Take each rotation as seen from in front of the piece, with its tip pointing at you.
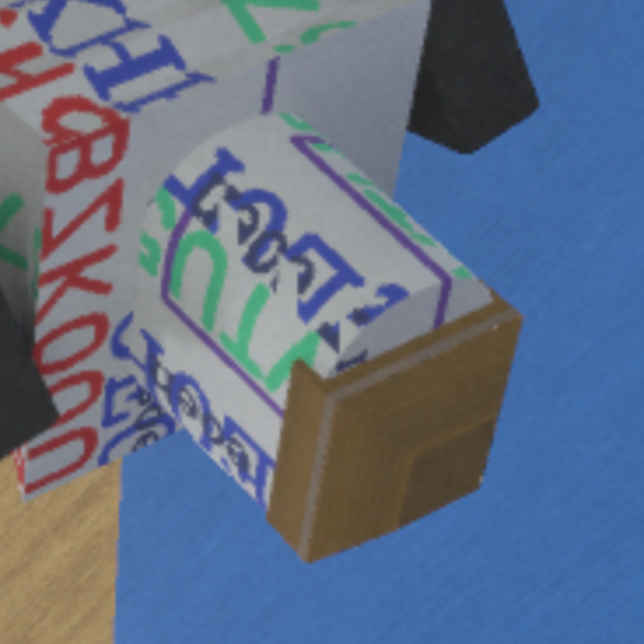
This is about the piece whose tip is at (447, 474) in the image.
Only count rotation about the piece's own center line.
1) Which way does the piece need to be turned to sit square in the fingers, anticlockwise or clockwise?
Anticlockwise
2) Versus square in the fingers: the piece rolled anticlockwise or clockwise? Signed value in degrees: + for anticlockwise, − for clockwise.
-15
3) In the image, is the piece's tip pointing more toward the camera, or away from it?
Toward
